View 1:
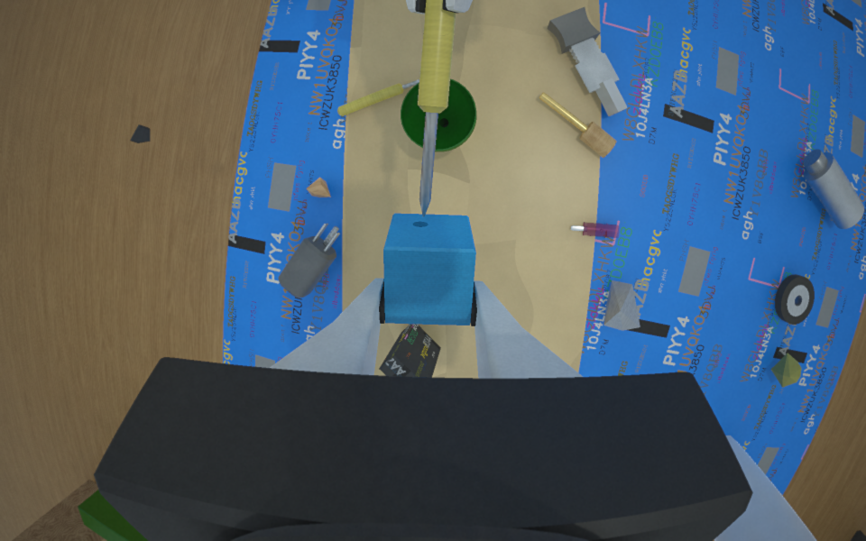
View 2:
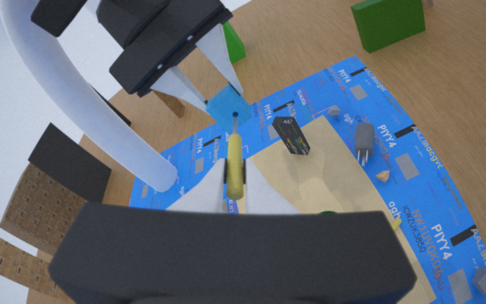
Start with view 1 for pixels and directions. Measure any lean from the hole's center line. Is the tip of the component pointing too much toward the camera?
Yes
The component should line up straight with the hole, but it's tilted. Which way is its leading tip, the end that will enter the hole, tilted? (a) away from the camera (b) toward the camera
b
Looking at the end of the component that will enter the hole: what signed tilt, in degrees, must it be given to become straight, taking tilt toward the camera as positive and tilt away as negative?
-2.9°
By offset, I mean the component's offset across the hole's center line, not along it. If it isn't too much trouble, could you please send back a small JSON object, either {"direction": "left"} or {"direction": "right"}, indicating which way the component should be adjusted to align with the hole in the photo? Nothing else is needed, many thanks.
{"direction": "left"}
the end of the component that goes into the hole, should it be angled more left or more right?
right
